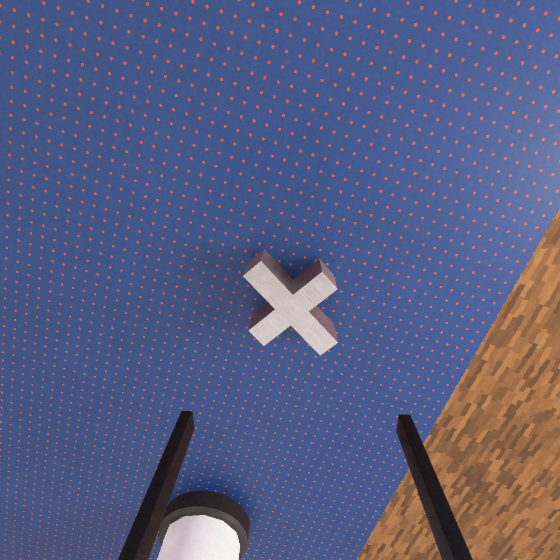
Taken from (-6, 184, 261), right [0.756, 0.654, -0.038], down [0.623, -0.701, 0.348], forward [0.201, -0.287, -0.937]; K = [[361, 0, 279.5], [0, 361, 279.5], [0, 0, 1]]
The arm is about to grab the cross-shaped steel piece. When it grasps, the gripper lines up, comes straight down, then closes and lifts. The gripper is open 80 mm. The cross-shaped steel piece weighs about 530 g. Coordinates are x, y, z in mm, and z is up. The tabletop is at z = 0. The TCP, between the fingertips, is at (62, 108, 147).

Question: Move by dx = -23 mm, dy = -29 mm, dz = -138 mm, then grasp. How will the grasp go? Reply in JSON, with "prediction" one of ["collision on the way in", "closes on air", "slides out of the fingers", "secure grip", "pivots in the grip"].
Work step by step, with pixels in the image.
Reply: Open fingertips: (194, 297) and (299, 298)
Their height above the table: 9 mm
Way in: a finger hits the cross-shaped steel piece at (300, 314).
Answer: {"prediction": "collision on the way in"}
